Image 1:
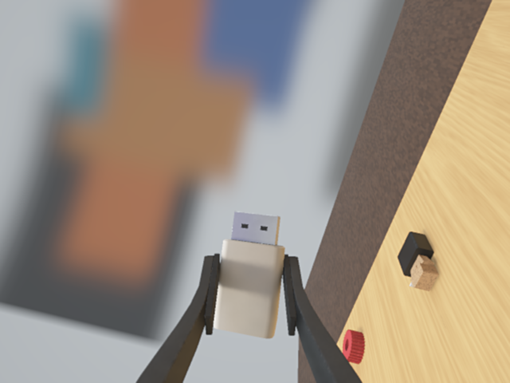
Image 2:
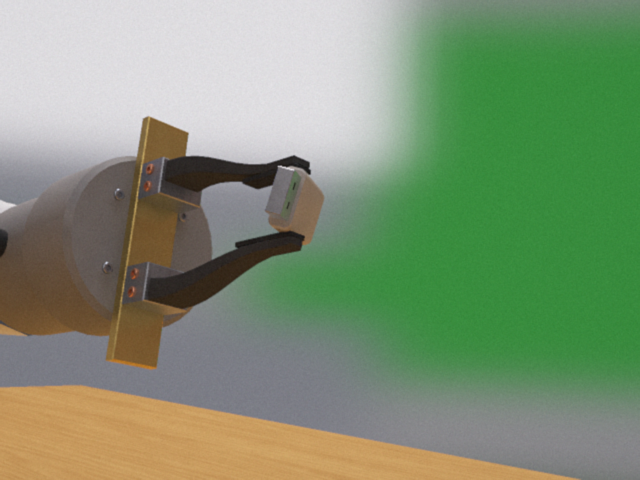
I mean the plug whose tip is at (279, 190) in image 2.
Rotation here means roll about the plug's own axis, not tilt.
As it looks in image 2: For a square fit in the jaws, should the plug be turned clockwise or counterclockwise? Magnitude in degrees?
14° counterclockwise
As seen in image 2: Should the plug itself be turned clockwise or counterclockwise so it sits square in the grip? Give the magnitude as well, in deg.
14° counterclockwise
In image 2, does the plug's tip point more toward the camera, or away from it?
toward
